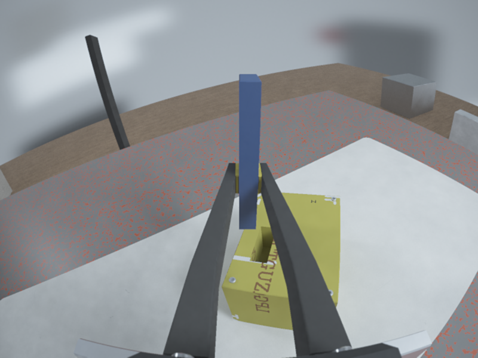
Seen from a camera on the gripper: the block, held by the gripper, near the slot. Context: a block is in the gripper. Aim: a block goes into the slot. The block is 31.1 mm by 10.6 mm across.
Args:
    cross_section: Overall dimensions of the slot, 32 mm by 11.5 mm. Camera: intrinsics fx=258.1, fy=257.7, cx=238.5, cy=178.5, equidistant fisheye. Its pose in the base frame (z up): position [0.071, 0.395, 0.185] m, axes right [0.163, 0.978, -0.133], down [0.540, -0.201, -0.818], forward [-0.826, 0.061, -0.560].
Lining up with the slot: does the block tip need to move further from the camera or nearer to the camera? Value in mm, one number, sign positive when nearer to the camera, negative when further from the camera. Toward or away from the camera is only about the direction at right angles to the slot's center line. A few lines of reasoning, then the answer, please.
Bottom at [246, 215], slot at [263, 243]
Gap along the axis ≈ 16.6 mm
Pushed straight in, it lands at [249, 231]
Its miss has a component of 13.5 px further from the camera
Scale that way ≈ 1.05 px/mm
Offset = 13.5 / 1.05 = 12.9 mm
So: 12.9
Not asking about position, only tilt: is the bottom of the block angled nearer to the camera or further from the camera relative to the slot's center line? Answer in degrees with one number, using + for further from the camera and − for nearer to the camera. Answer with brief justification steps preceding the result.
If it were straight, the block would be seen about 48° from end-on
It's seen about 52° from end-on
Its rear end leans 52 - 48 = 4° further from the camera, so its bottom points nearer to the camera
So: -4
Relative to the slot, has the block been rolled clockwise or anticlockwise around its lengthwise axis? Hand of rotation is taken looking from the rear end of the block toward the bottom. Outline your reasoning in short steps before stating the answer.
Across its bottom, its midline runs from [239, 215] to [253, 214]
Matched to the slot, that would run from [240, 213] to [253, 216]
So it's rolled about 17° anticlockwise
So: anticlockwise
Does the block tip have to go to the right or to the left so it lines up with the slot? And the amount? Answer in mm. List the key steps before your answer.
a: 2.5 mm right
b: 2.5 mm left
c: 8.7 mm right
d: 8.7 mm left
Bottom at [246, 215], slot at [263, 243]
Gap along the axis ≈ 16.6 mm
Pushed straight in, it lands at [249, 231]
Its miss has a component of 12.5 px to the left
Scale that way ≈ 1.44 px/mm
Offset = 12.5 / 1.44 = 8.7 mm
So: c
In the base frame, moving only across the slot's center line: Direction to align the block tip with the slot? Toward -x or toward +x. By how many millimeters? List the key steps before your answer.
Move to the right ≈ 8.7 mm, along [0.12, 0.99, 0.00]
Move further from the camera ≈ -12.9 mm, along [-0.99, 0.12, 0.00]
x: 8.7 × 0.12 + -12.9 × -0.99 = 13.8 mm
So: +x, 13.8 mm
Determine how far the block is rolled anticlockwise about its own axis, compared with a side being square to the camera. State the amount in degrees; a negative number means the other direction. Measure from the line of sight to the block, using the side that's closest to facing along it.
2
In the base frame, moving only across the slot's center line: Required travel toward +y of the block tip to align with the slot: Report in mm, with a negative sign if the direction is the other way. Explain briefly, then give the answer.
Move to the right ≈ 8.7 mm, along [0.12, 0.99, 0.00]
Move further from the camera ≈ -12.9 mm, along [-0.99, 0.12, 0.00]
y: 8.7 × 0.99 + -12.9 × 0.12 = 7.1 mm
So: 7.1
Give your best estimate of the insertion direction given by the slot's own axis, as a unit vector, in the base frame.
[0.00, 0.00, -1.00]
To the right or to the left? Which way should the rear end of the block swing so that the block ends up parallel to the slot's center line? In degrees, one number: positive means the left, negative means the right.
8
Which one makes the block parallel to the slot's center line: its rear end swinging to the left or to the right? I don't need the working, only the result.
left
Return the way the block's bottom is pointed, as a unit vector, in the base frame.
[0.06, -0.15, -0.99]
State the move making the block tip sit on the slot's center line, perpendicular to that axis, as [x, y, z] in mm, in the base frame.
[13.8, 7.1, 0.0]
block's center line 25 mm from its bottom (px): [247, 183]
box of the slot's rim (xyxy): [249, 226, 276, 263]
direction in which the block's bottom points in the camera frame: [0.00, 0.87, 0.49]
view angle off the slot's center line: 41 deg
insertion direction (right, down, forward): [0.13, 0.82, 0.56]
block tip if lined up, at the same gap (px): [261, 226]
